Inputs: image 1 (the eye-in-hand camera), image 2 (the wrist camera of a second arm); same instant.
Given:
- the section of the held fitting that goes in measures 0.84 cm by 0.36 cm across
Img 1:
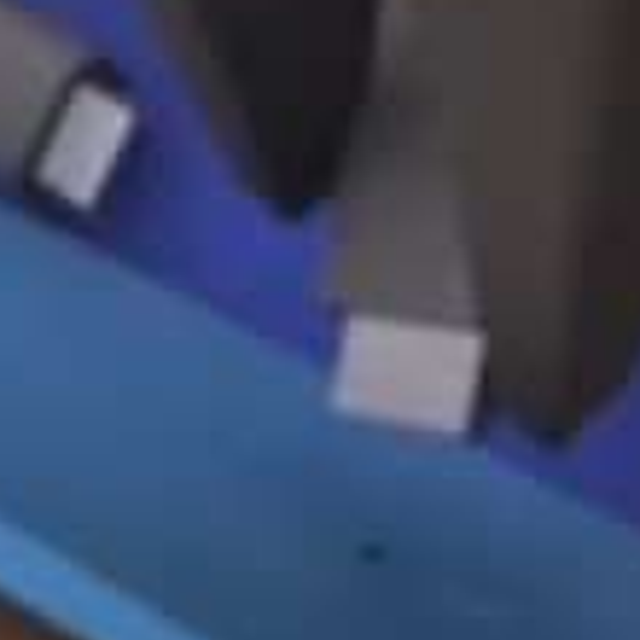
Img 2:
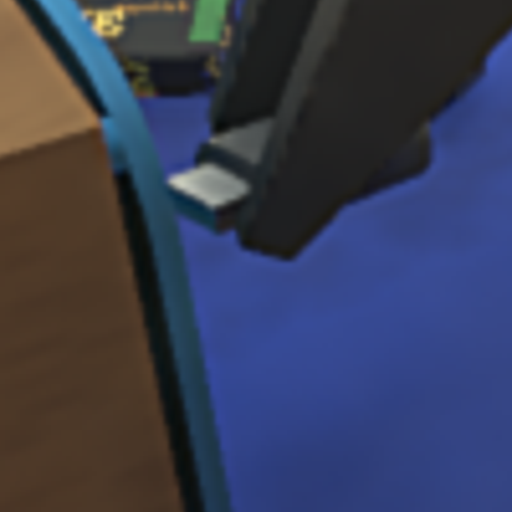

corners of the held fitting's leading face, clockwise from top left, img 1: (334, 410), (459, 434), (486, 443), (362, 418)
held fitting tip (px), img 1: (409, 426)
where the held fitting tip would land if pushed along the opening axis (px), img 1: (358, 543)
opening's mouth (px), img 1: (435, 585)
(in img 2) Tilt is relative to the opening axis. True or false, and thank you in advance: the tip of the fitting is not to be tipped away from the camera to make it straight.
False
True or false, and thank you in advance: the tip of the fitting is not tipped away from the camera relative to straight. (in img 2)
True
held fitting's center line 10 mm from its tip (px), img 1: (448, 251)
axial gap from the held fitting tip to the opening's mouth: 7.3 mm
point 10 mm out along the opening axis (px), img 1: (508, 421)
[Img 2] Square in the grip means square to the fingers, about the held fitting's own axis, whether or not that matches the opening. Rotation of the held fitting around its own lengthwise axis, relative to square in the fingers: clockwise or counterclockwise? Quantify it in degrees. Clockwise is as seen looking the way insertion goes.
clockwise, 11 deg
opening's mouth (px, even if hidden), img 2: (142, 257)
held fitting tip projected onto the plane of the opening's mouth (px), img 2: (124, 230)
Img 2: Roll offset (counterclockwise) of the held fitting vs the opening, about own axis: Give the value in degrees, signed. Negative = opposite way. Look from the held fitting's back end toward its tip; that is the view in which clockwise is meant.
-7
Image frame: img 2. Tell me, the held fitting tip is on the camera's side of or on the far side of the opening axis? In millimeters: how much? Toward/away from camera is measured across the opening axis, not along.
far side, 3.9 mm
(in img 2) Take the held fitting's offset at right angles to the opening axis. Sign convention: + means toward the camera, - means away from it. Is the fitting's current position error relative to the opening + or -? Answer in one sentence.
The error is -.
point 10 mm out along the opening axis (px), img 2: (235, 226)
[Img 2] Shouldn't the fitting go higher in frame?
No
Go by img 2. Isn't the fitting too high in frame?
Yes
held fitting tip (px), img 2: (192, 208)
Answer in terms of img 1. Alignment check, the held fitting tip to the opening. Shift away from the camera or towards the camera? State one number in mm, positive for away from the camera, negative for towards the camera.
-1.5
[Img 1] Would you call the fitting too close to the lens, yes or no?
No
